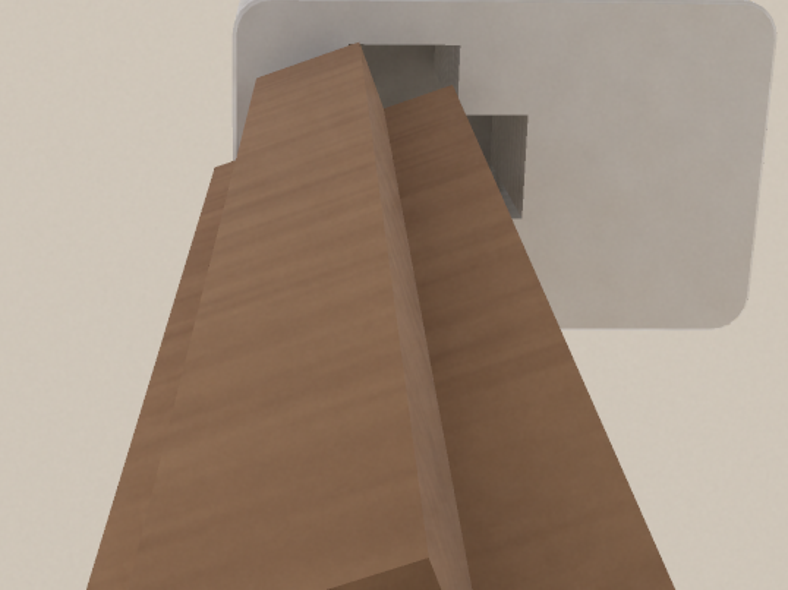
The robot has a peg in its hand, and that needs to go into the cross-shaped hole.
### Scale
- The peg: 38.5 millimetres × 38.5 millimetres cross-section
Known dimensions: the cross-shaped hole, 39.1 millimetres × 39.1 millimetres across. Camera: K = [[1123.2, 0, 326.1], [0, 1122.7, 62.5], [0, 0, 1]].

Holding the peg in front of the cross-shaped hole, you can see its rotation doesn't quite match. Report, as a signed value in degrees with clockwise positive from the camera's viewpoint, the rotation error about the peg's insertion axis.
-21 degrees

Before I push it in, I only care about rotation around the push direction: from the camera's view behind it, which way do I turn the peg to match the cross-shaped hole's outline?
Clockwise

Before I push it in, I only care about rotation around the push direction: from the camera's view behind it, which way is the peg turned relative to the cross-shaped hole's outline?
Counterclockwise

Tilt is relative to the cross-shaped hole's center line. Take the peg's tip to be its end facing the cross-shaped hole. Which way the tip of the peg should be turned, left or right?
It should be turned to the left.

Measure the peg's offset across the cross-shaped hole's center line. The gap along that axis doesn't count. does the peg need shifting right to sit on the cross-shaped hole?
yes

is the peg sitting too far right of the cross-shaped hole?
no
